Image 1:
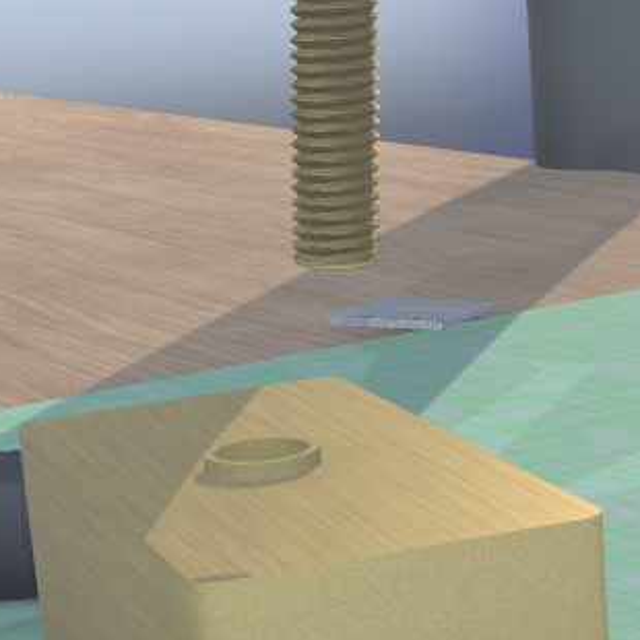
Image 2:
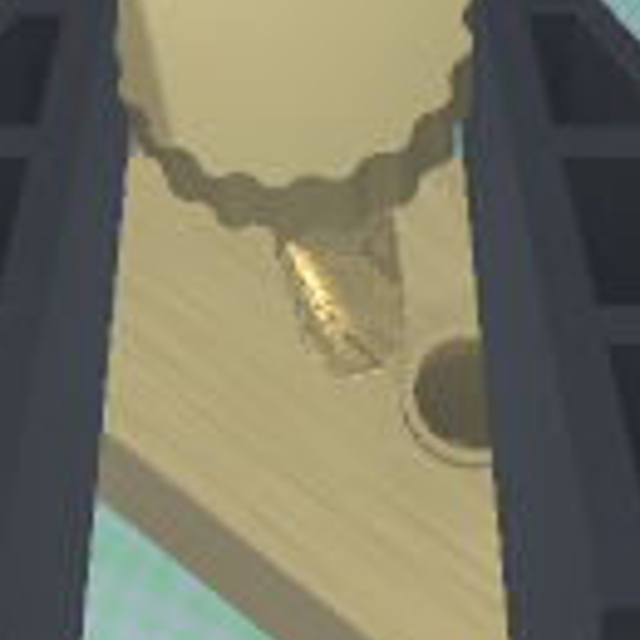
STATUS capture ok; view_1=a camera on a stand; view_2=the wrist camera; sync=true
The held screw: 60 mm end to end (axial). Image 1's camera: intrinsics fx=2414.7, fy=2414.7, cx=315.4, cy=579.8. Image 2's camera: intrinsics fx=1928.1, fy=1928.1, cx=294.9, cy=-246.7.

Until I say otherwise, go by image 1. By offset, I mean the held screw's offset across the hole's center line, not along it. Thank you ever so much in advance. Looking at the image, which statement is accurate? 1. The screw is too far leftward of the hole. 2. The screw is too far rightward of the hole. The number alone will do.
2
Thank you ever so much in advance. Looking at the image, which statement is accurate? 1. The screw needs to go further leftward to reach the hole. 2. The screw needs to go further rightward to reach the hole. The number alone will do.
1
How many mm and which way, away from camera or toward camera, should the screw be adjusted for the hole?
6.6 mm away from the camera.
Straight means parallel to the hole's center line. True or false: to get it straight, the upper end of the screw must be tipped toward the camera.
False
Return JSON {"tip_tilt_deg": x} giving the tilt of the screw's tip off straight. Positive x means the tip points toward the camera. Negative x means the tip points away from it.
{"tip_tilt_deg": -3.5}
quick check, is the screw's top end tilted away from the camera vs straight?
no
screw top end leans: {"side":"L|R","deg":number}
{"side":"R","deg":4.2}
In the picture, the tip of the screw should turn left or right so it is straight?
right
